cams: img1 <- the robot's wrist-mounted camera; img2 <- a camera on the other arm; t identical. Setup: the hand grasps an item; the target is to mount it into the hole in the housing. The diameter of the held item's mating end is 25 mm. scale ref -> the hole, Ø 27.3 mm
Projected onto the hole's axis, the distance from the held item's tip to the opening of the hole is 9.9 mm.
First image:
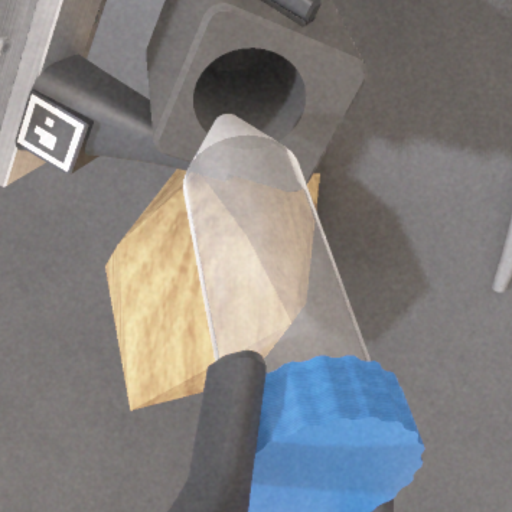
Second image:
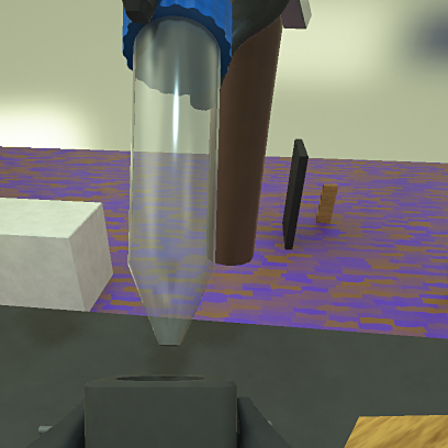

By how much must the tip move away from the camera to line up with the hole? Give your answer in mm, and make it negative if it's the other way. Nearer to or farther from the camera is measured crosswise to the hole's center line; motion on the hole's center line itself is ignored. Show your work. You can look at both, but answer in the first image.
The first image: tip at x=227, y=125, hole at x=250, y=100
The second image: tip at x=169, y=345, hole at x=161, y=378
Let g be the gap along the axis, d the offset away from the first image's camera, and s the offset to the right in the first image
s ≈ -6.7 mm
In the first image it looks 4.1 mm out along the axis: 0.5 g + 0.87 d + 0.03 s = 4.1
In the second image it looks 9.5 mm out along the axis: 1.0 g + 0.03 d + 0.05 s = 9.5
Solving: g = 9.9 mm, d = -0.7 mm
Answer: 0.7
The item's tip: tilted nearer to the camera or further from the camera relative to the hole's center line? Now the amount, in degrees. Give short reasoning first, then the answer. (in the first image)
If it were straight, the item would be seen about 31° from end-on
It's seen about 34° from end-on
Its rear end leans 34 - 31 = 3° further from the camera, so its tip points nearer to the camera
Answer: Nearer, 3°
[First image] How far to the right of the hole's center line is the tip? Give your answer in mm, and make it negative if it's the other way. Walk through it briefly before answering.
Tip at x=227, y=125, hole at x=250, y=100
Gap along the axis ≈ 9.9 mm
Pushed straight in, it lands at x=222, y=104
Its miss has a component of 27.9 px to the left
Scale that way ≈ 4.18 px/mm
Offset = 27.9 / 4.18 = 6.7 mm
Answer: -6.7
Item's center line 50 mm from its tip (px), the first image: x=268, y=274
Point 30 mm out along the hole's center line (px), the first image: x=269, y=170
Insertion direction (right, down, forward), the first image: [-0.25, -0.67, 0.70]
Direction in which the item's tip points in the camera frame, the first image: [-0.28, -0.69, 0.66]
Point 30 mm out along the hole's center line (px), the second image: x=160, y=279
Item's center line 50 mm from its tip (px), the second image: x=174, y=172
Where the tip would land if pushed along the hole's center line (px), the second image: x=169, y=379
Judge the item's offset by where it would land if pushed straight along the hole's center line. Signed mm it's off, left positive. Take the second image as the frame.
-2.7 mm
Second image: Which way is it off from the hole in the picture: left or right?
Right
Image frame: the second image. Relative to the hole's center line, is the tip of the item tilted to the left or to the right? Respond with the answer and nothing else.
Left
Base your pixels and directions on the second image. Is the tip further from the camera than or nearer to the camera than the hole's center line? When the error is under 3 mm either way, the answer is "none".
Nearer
